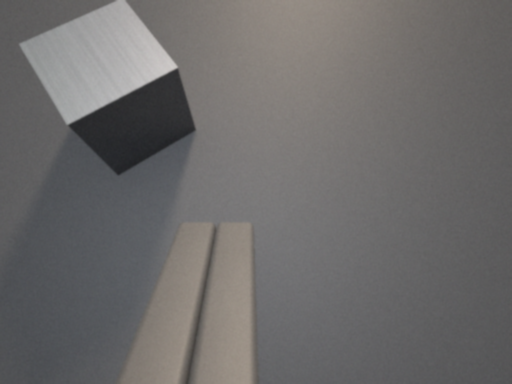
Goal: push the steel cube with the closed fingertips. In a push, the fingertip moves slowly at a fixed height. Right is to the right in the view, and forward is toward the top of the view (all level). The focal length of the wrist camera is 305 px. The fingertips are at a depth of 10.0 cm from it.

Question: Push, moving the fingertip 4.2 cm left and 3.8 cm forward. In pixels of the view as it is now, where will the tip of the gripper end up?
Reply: [108, 142]

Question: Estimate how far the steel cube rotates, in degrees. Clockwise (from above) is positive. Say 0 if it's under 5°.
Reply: 25

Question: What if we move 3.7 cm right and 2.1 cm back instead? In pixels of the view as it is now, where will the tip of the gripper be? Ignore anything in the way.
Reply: [335, 312]
